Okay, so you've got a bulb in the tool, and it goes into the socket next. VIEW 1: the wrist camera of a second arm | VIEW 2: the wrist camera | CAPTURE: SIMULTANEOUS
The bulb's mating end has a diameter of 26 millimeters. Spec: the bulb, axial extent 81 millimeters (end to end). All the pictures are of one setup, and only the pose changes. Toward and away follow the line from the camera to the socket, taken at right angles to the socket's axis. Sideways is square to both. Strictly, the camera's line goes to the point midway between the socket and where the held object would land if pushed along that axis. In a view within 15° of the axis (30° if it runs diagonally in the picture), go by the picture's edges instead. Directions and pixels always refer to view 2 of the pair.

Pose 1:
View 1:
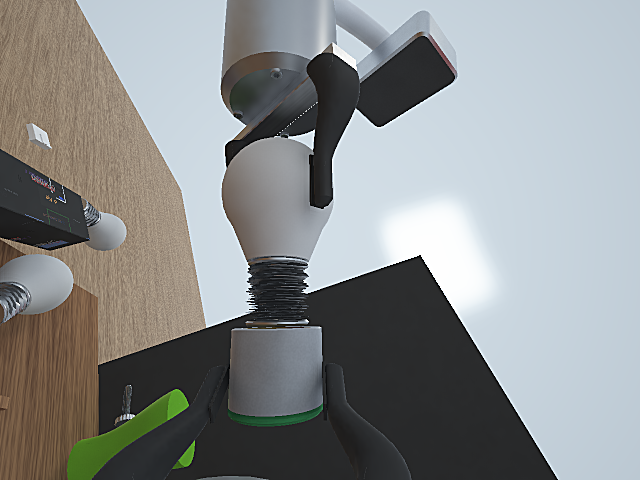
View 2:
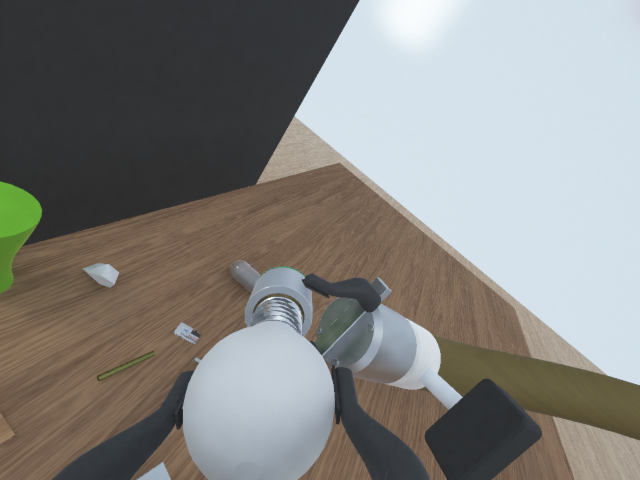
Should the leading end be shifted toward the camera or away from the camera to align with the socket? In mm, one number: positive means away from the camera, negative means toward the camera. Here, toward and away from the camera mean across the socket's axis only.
0.0
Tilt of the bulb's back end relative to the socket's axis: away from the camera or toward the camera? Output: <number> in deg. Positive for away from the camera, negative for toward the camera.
0.0
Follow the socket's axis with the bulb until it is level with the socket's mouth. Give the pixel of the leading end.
(278, 317)
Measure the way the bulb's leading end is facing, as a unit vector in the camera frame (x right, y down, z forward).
[-0.03, -0.25, 0.97]

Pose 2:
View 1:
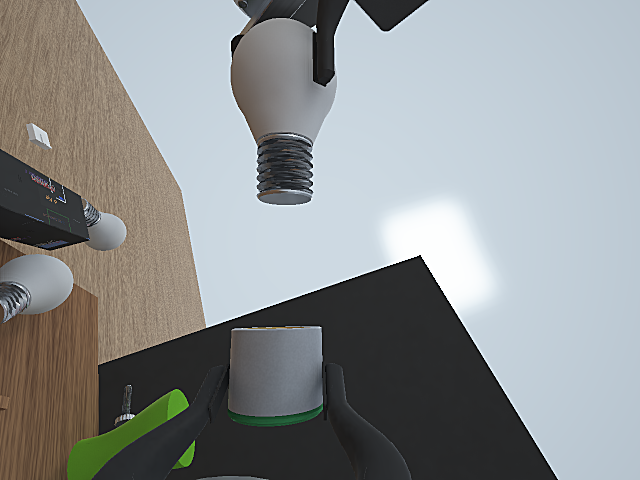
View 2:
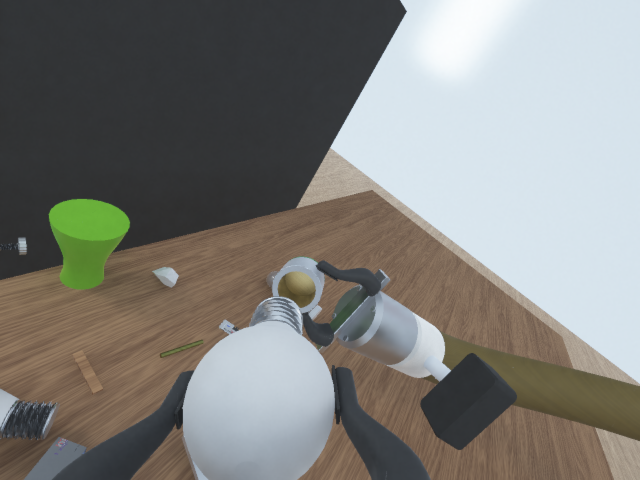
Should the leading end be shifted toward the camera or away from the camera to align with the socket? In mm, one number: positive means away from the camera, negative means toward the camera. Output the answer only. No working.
2.8
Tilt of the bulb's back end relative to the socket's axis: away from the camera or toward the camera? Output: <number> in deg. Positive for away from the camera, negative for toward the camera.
1.6
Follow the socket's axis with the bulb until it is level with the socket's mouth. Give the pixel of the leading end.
(296, 285)
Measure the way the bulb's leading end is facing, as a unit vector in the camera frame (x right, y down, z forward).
[-0.03, -0.25, 0.97]
